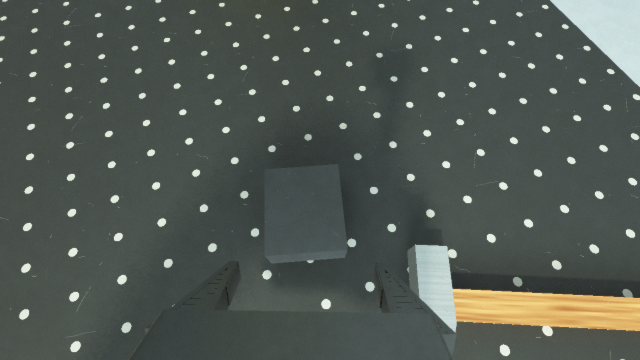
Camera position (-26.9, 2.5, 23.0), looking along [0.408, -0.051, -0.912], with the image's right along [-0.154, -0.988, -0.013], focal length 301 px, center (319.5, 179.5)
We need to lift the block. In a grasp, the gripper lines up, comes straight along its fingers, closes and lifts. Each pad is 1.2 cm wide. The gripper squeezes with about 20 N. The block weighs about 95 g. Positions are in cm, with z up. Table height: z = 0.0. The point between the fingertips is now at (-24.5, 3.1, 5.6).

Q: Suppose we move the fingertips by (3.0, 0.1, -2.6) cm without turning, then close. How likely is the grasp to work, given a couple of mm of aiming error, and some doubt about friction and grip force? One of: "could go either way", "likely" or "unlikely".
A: likely
